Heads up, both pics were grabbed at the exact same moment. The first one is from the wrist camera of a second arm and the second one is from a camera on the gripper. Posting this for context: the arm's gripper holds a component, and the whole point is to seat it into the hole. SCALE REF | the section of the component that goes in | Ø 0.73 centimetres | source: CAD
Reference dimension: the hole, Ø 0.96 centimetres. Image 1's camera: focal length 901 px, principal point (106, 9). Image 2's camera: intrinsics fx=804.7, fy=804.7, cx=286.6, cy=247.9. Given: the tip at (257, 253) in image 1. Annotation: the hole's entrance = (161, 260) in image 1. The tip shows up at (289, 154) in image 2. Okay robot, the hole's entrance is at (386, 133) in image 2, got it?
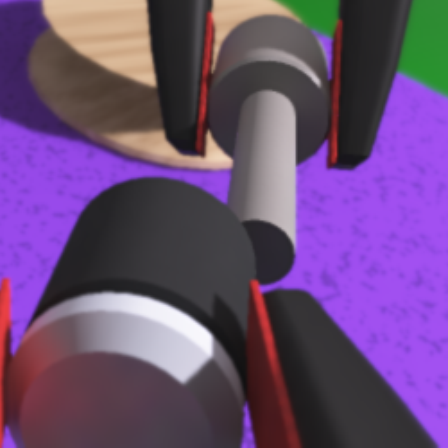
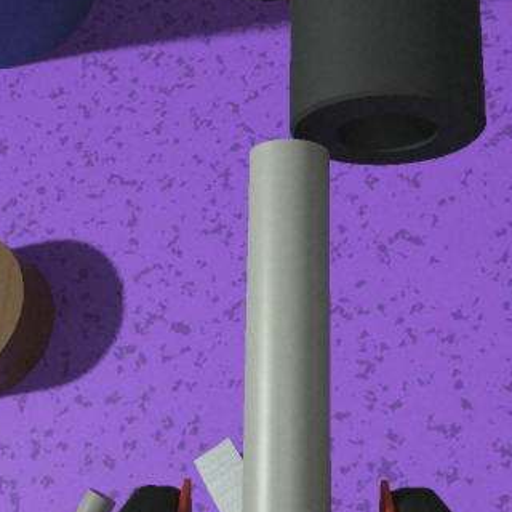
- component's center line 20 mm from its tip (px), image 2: (287, 372)
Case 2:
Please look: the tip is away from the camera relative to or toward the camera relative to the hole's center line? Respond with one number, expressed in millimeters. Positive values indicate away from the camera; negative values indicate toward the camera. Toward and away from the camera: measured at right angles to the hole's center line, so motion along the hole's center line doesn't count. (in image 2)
-1
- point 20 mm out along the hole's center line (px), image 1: (185, 170)
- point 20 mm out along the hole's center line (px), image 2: (391, 347)
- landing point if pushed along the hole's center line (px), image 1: (256, 266)
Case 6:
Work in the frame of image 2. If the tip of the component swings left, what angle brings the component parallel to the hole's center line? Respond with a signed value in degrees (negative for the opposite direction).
0
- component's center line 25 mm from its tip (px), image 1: (265, 144)
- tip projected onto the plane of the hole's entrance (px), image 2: (289, 130)
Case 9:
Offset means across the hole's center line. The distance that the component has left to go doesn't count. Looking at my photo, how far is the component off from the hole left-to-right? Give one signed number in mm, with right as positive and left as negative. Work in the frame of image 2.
-9 mm
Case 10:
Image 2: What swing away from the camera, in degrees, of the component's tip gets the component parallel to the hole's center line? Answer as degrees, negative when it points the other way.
-1
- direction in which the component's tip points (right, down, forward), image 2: [0.01, -0.97, 0.25]
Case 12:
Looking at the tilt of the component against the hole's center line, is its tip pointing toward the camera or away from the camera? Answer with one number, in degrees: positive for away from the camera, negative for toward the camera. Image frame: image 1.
1
